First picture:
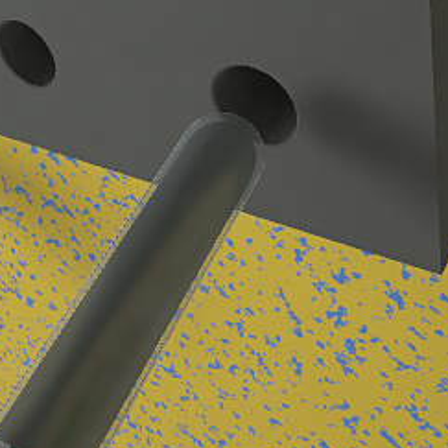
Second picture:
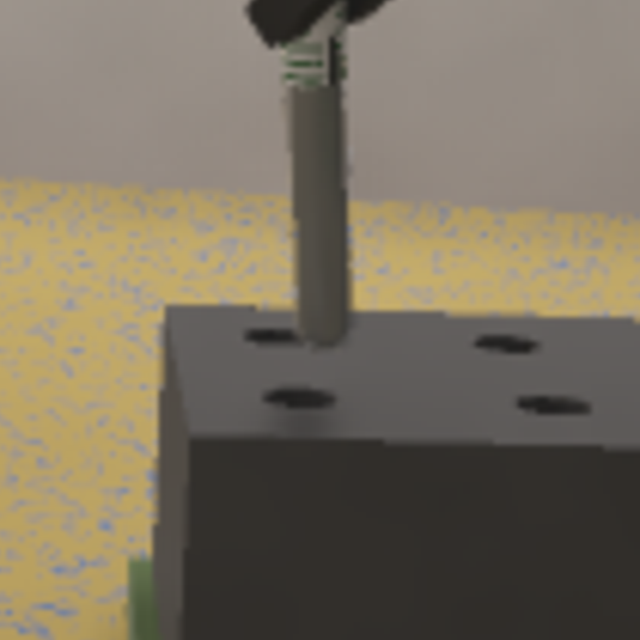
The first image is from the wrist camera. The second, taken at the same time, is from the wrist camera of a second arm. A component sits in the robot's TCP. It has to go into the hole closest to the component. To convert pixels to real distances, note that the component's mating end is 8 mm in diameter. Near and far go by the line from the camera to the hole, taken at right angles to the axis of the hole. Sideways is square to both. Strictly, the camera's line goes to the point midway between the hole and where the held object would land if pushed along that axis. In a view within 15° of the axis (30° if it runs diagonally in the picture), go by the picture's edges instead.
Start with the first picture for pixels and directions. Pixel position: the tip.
(238, 127)
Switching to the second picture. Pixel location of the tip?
(326, 352)
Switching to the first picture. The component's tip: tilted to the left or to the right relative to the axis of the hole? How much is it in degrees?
left, 8°
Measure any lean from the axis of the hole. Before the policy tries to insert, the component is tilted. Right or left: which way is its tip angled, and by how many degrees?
Left, 8 degrees
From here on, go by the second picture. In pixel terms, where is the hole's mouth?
(300, 397)
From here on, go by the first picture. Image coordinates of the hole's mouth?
(253, 107)
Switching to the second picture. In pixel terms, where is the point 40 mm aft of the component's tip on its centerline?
(313, 54)
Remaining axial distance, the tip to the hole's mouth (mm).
6.9 mm
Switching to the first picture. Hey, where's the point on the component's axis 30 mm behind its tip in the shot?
(76, 392)
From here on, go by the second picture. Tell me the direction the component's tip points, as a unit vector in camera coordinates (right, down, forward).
[0.05, 0.96, 0.29]
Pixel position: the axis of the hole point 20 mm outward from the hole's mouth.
(308, 249)
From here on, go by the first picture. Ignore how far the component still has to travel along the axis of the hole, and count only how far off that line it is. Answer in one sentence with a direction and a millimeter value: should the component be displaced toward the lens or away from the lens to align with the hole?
It should be displaced 3.9 mm away from the lens.
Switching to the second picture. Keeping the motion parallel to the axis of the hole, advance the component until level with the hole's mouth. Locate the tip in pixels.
(323, 403)
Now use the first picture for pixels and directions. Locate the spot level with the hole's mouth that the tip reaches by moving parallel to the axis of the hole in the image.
(273, 90)
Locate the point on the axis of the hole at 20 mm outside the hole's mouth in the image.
(144, 225)
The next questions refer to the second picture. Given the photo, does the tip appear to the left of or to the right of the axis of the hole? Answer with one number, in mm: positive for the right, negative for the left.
3.1
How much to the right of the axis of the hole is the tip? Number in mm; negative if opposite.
3.1
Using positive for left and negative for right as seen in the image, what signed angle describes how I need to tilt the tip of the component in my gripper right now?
5°
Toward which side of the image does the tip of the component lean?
Right
